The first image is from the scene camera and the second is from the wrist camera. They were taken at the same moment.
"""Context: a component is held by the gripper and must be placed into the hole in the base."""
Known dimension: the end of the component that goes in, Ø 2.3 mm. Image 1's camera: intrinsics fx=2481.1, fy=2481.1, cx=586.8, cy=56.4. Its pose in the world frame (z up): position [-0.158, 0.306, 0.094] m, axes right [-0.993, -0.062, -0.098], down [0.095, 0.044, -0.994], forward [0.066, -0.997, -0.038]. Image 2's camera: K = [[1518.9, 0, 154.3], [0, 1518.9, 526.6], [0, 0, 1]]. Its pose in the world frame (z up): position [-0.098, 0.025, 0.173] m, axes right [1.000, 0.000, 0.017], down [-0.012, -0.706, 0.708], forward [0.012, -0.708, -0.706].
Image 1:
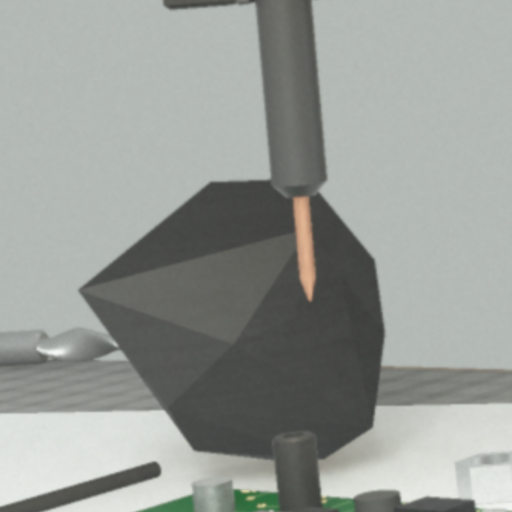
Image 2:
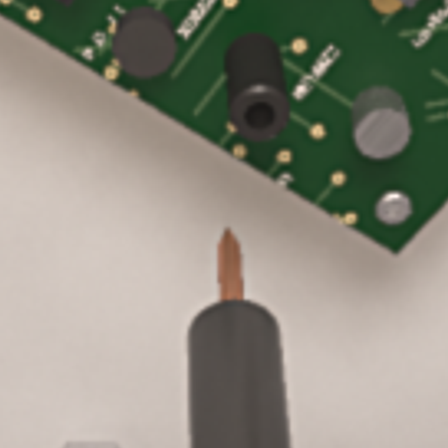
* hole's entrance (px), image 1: [293, 435]
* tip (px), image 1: [309, 300]
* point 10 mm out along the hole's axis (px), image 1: [286, 369]
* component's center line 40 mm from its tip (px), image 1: [286, 33]
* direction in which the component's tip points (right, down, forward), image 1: [0.08, 0.99, 0.07]
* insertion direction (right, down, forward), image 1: [0.10, 0.99, 0.04]
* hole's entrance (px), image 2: [259, 115]
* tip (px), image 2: [227, 228]
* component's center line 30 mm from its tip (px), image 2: [239, 426]
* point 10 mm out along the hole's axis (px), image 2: [266, 167]
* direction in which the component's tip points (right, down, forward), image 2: [0.00, -0.69, 0.73]
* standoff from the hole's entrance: 19.9 mm
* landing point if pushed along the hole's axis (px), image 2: [218, 121]
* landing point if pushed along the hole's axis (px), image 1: [323, 431]
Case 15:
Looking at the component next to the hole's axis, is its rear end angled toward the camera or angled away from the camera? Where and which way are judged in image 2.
toward
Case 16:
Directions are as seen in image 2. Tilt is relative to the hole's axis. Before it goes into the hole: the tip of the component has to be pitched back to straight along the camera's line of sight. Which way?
Toward the lens
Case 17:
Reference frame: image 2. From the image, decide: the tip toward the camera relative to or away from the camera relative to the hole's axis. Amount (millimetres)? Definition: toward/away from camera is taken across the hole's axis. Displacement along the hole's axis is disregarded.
away, 0.1 mm
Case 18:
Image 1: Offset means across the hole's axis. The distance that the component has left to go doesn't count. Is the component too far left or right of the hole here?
right
